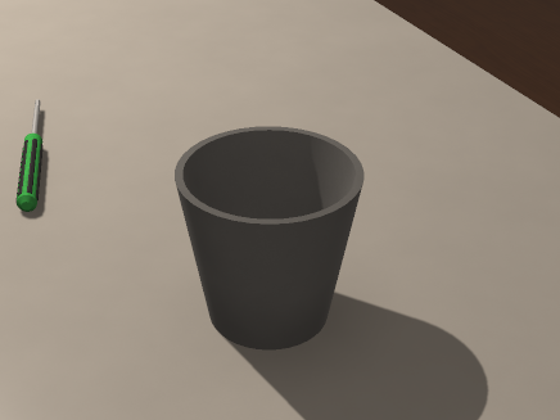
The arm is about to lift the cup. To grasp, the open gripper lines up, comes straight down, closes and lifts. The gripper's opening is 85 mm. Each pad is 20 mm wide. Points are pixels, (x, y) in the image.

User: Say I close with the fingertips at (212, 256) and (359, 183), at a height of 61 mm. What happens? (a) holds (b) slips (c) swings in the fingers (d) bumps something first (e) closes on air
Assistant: a
